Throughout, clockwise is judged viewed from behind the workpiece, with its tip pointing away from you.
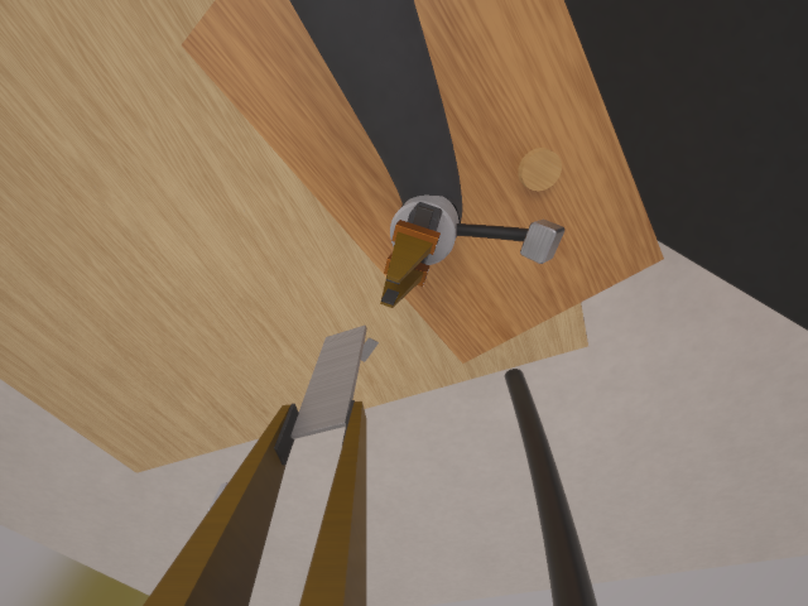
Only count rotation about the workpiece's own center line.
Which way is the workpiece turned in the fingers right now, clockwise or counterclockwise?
Counterclockwise
